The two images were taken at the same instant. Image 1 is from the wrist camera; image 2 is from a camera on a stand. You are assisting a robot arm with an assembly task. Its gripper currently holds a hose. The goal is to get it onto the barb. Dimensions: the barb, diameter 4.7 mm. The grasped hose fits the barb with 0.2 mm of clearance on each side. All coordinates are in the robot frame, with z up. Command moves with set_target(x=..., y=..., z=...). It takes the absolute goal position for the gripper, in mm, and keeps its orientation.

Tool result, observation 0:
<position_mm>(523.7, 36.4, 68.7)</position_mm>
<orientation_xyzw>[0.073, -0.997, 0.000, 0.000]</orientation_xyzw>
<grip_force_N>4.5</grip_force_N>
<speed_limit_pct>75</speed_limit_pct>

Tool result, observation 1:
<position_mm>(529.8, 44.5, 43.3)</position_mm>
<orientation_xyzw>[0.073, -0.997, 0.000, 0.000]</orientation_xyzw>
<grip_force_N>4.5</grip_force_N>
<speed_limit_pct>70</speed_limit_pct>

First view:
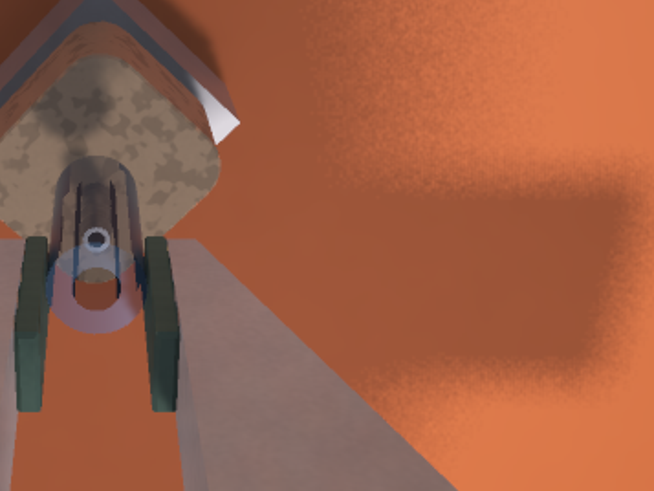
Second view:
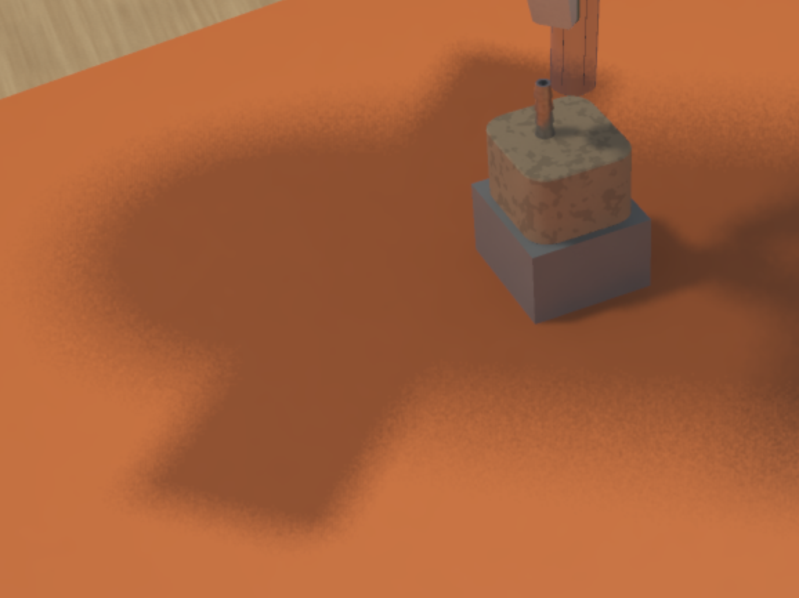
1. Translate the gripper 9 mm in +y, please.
set_target(x=529.8, y=53.5, z=43.3)

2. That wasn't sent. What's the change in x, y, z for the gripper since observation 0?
(6.1, 8.1, -25.4)
